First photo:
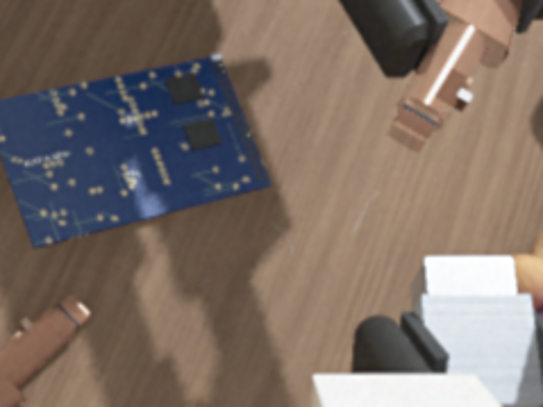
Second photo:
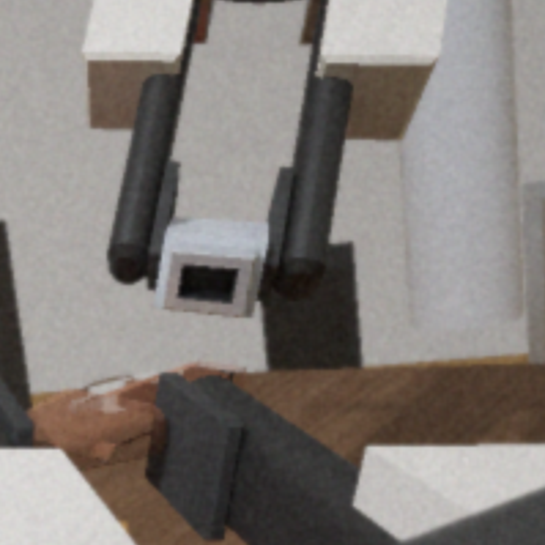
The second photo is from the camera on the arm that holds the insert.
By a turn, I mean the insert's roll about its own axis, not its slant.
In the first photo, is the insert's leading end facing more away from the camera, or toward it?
Toward
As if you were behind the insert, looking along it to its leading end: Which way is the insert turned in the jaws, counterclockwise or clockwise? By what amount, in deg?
9.8° counterclockwise
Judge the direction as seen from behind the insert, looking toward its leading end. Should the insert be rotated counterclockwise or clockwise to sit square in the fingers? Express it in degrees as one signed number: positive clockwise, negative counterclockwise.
9.8
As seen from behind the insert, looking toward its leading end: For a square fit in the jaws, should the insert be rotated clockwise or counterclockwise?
Clockwise
